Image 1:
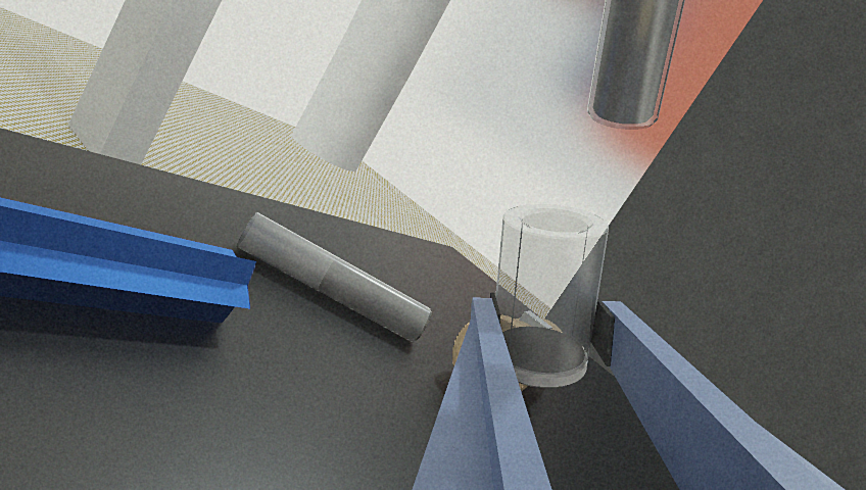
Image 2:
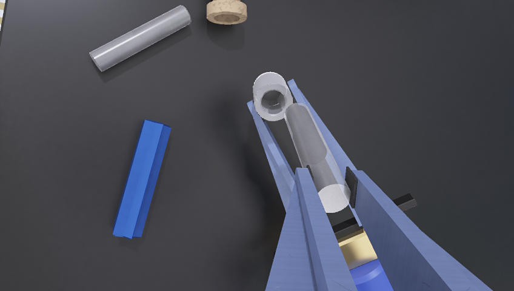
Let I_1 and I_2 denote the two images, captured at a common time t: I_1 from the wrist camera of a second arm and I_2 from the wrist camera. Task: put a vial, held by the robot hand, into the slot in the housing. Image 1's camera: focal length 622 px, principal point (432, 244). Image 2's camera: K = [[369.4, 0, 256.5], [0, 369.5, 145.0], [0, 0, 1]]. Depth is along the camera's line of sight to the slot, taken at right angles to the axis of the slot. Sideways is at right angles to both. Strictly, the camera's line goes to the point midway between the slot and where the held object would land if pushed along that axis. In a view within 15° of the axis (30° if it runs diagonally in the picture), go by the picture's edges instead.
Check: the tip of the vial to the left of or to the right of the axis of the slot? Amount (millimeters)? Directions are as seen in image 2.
right, 11 mm
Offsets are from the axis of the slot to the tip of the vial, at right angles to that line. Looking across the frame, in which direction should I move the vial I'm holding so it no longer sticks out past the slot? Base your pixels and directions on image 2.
To the left.
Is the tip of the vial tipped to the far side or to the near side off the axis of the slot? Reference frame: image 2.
near side
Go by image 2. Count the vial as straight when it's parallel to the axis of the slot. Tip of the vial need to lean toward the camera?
No
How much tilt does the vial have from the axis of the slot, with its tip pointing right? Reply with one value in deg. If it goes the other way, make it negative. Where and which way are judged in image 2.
-1
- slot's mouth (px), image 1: (555, 219)
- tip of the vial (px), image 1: (621, 118)
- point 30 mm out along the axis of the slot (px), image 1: (571, 91)
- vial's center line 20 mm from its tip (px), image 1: (640, 22)
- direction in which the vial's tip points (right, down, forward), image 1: [-0.03, 0.85, 0.53]
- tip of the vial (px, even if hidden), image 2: (296, 113)
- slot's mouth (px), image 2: (273, 102)
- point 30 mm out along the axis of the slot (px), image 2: (277, 116)
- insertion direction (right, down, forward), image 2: [-0.03, -0.37, 0.93]
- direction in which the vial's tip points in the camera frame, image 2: [-0.10, -0.52, 0.85]
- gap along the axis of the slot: 25 mm
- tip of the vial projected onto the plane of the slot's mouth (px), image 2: (291, 102)
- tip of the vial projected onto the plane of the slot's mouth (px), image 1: (604, 228)
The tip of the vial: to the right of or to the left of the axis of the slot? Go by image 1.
right
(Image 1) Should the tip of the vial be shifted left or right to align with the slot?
left
